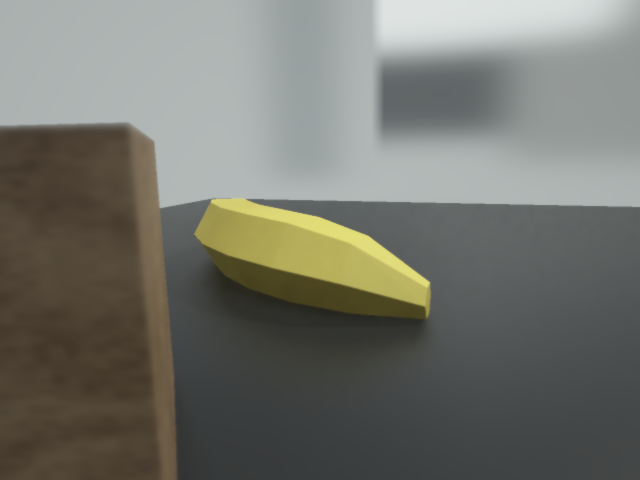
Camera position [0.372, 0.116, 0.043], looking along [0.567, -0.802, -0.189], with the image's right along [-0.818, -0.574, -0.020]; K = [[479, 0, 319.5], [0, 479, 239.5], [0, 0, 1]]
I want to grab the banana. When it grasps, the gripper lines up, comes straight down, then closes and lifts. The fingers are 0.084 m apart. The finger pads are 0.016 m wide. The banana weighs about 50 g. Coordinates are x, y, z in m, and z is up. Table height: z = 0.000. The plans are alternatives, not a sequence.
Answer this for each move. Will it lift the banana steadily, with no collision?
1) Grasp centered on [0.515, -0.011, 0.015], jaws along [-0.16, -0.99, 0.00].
No.
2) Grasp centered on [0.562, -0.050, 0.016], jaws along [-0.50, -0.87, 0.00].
No.
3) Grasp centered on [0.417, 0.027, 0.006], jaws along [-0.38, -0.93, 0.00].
No.
